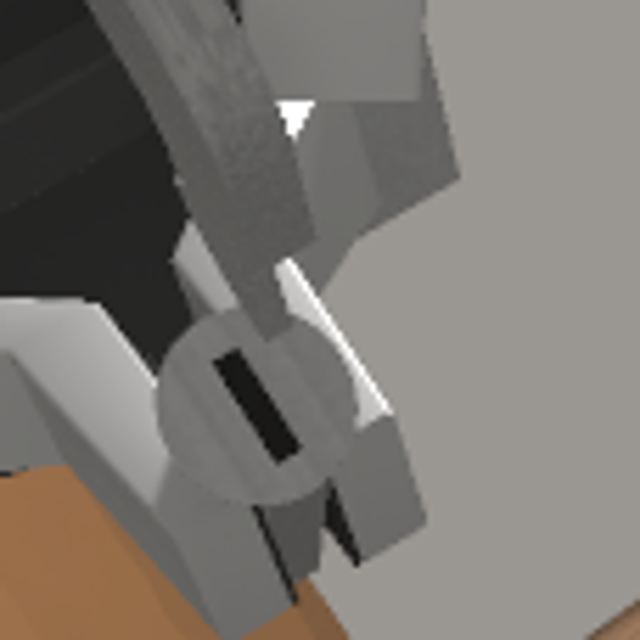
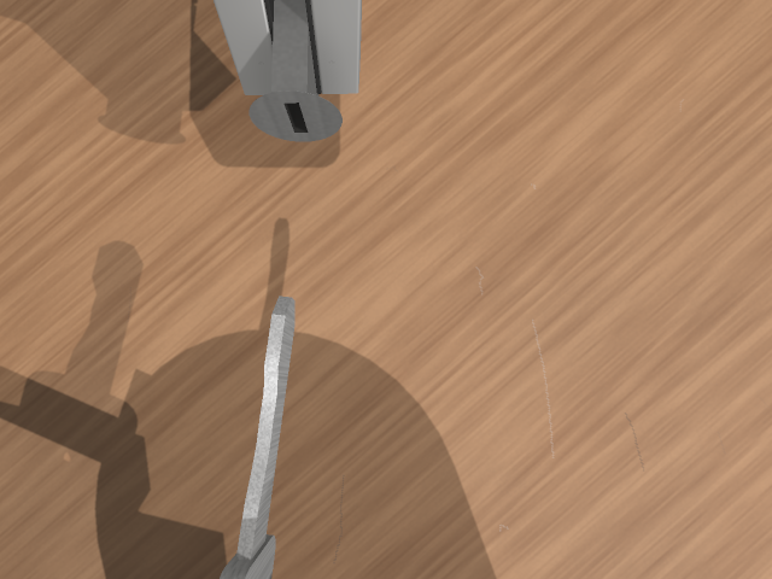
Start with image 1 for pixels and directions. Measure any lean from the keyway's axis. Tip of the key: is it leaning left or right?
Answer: Right.

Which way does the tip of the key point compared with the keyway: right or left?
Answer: Right

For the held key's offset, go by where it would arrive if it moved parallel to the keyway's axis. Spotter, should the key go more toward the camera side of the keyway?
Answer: No

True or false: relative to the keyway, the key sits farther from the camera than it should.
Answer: False

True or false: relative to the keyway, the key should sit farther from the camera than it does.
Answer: True

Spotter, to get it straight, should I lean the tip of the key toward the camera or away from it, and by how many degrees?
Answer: Toward the camera, 4°

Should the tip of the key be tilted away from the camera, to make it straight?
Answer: No

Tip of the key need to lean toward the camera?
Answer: Yes
